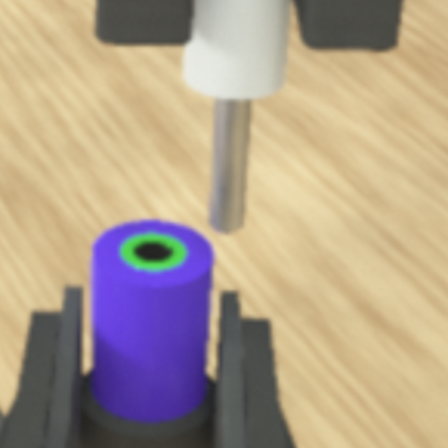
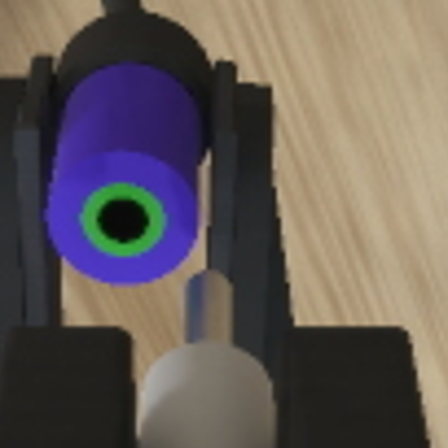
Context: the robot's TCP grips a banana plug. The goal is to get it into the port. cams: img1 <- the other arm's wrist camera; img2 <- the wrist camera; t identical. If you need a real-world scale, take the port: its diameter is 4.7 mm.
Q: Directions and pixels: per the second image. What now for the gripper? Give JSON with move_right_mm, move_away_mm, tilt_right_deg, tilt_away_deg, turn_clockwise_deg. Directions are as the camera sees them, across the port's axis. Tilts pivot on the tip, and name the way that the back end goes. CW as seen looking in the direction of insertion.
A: {"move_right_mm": -7.9, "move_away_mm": -3.1, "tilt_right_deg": 0, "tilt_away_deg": 2, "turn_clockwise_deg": 0}
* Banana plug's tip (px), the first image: (225, 227)
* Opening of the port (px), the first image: (153, 252)
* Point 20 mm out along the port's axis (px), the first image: (158, 94)
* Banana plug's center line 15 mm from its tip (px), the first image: (233, 103)
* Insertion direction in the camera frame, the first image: [-0.03, 0.84, 0.54]
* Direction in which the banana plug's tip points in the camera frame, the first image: [-0.03, 0.86, 0.51]
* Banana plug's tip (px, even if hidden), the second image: (207, 286)
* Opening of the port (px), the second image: (123, 220)
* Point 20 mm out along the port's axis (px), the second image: (112, 340)
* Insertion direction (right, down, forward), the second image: [0.00, -0.63, 0.78]
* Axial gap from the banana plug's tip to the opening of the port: 6 mm
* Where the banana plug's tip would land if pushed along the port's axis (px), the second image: (207, 254)
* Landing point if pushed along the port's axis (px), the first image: (222, 270)
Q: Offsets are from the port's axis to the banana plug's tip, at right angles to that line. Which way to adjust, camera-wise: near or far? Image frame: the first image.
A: Far.
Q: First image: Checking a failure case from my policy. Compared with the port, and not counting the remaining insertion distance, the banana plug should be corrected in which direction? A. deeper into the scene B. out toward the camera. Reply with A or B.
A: A
